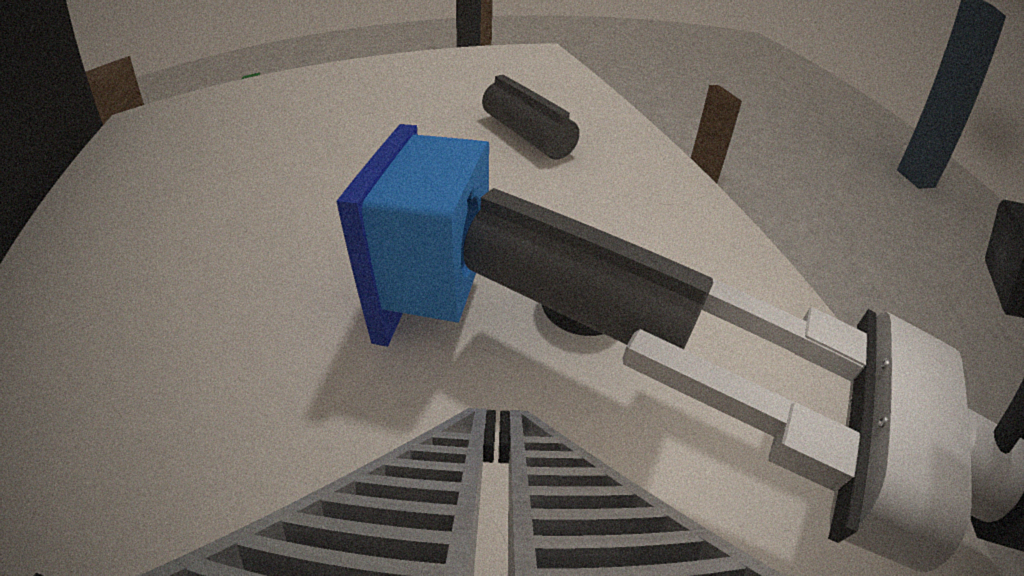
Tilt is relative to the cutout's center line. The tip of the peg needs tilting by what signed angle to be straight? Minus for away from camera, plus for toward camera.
+18°
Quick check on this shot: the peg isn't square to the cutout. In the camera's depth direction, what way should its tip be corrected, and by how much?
Toward the camera, 18°
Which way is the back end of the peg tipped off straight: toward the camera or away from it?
The back end is tipped toward the camera.
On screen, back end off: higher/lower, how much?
Lower, 14°
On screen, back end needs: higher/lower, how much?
Higher, 14°
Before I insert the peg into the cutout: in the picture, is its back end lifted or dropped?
Dropped
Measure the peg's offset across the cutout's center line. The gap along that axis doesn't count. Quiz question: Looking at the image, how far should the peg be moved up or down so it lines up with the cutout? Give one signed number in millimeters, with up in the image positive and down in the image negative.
-2.1 mm
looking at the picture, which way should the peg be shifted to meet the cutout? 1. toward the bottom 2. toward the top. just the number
1
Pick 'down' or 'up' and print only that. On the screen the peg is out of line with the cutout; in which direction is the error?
up
